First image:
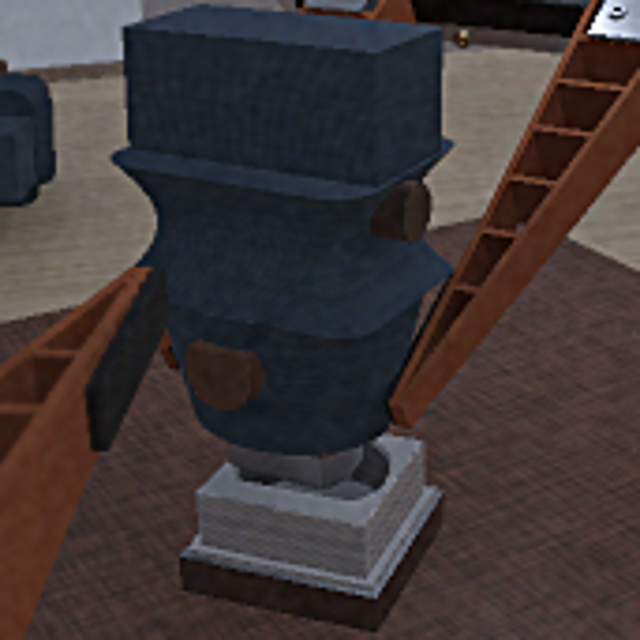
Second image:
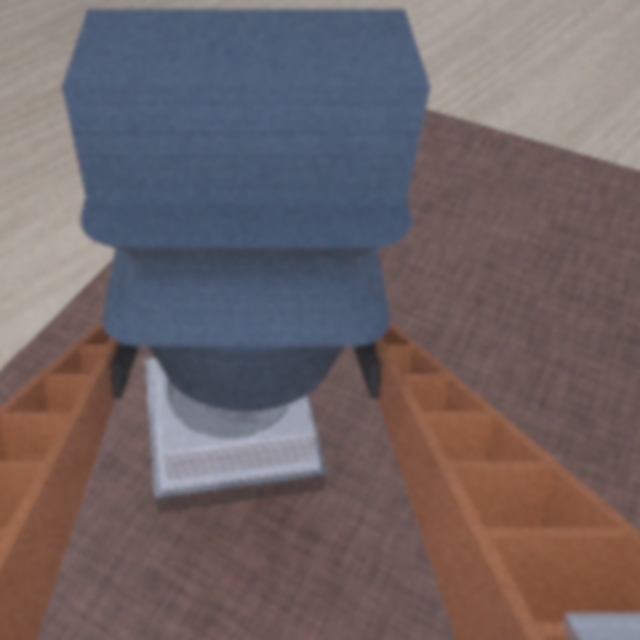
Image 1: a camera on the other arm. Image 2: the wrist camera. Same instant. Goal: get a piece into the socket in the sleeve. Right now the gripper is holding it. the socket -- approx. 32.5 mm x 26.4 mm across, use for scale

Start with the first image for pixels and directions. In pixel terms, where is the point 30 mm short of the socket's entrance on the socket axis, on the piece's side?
(308,335)

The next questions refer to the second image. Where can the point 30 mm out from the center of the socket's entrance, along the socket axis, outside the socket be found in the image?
(227,304)

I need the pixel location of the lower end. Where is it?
(246,379)

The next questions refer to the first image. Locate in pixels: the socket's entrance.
(313,465)

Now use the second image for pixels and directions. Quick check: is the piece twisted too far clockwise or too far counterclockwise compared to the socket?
clockwise

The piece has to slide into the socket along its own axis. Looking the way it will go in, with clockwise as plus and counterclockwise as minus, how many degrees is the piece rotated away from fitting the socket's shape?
+9°

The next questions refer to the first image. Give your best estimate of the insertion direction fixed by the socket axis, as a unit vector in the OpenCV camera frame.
[-0.01, 0.94, 0.35]

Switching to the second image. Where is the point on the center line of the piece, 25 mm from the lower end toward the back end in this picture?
(246,315)

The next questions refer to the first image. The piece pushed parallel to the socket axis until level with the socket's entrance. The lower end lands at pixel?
(294,462)

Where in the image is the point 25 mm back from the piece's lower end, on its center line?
(289,354)

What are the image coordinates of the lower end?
(294,461)

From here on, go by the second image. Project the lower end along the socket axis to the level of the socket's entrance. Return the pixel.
(246,379)

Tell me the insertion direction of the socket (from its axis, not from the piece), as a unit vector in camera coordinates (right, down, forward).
[0.00, 0.68, 0.73]

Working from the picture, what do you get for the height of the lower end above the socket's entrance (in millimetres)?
0

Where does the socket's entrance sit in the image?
(229,381)
